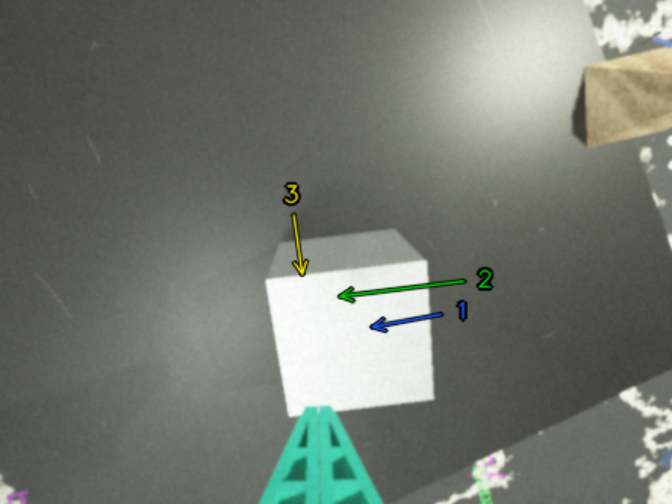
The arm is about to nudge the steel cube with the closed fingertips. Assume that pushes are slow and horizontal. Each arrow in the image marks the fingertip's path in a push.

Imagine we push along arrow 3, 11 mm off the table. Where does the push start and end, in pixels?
From [293, 214] to [302, 273]

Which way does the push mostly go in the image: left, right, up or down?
down

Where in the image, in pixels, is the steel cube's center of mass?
[347, 312]

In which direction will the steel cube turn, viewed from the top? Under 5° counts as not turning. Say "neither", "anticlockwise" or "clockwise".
anticlockwise
